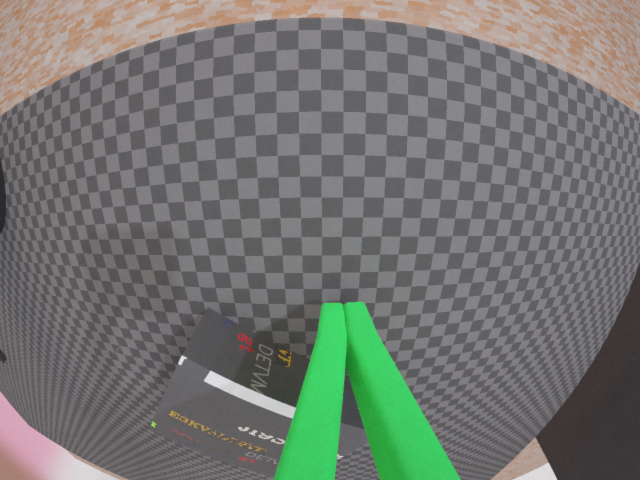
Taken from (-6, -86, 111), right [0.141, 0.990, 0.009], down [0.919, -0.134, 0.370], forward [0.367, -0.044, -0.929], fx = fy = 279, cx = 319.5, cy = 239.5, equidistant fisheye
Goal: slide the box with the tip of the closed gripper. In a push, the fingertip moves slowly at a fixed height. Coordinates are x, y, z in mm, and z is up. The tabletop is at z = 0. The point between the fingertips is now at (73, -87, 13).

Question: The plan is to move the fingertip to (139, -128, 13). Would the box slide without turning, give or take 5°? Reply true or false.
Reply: false

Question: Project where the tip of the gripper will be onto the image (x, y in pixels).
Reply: (284, 410)

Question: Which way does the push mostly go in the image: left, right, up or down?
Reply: down

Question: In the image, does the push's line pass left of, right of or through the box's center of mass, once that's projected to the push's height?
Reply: Right of it
